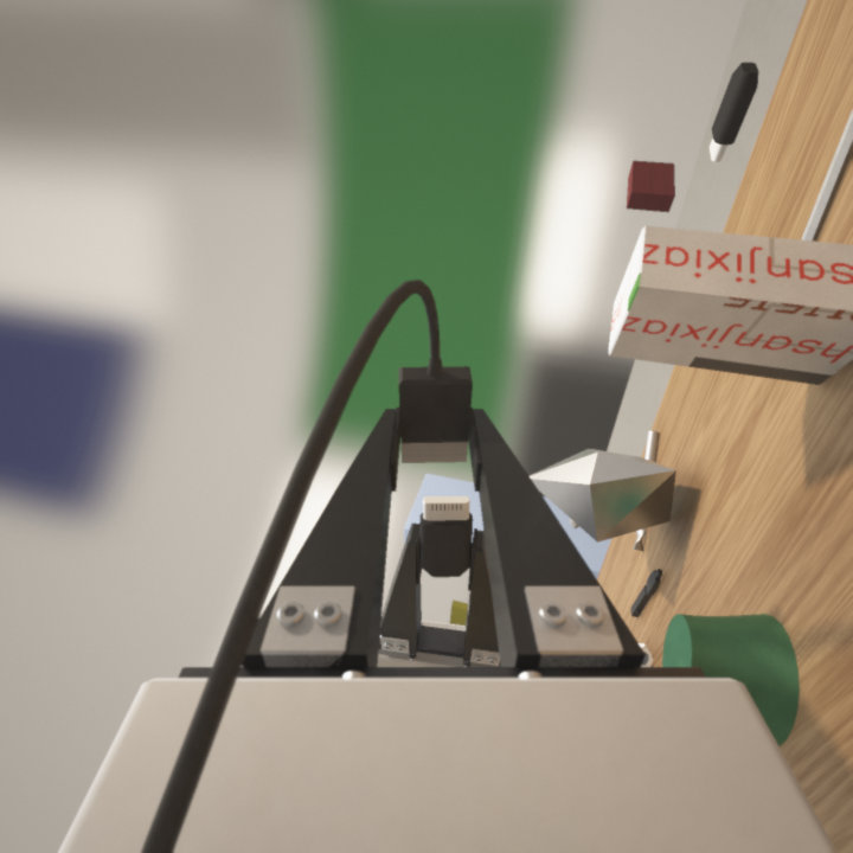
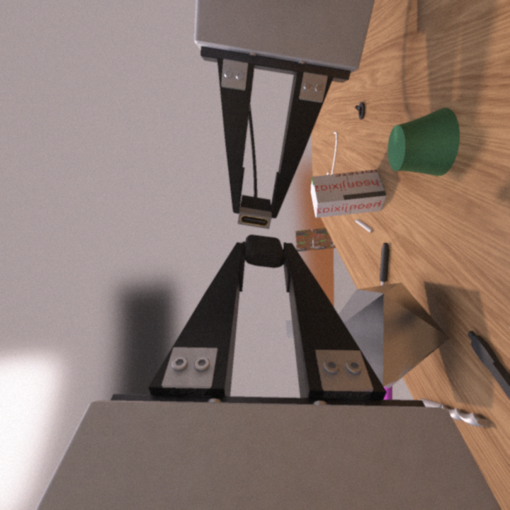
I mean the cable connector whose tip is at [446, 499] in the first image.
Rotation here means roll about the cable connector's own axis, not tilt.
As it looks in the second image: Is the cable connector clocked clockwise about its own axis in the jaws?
Yes
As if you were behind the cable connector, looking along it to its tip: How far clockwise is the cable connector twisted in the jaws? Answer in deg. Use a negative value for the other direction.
7
